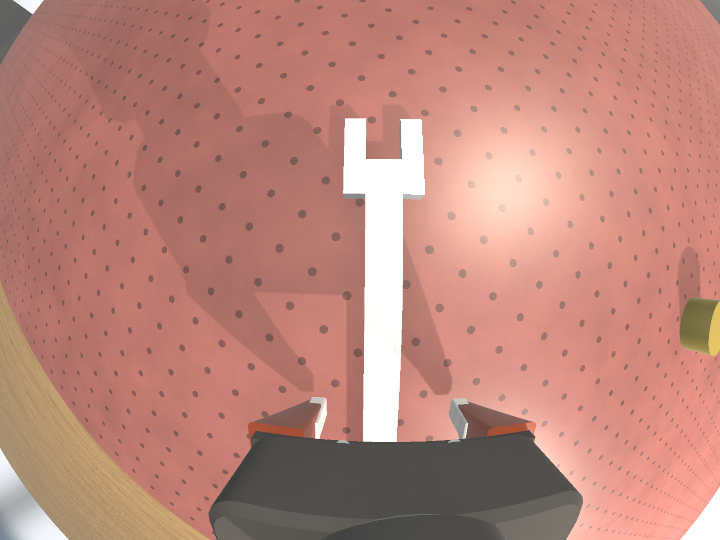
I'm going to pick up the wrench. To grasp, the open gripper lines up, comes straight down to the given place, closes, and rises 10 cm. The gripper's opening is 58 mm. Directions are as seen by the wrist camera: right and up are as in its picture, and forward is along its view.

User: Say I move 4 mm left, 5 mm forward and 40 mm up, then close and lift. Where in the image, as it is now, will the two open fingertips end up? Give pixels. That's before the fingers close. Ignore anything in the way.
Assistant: (317, 322) and (444, 325)

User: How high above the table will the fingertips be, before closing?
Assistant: 3 mm

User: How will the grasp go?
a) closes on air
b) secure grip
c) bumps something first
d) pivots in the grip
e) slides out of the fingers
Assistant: b

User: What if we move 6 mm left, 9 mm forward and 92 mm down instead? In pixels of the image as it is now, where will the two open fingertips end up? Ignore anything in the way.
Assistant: (324, 521) and (418, 523)
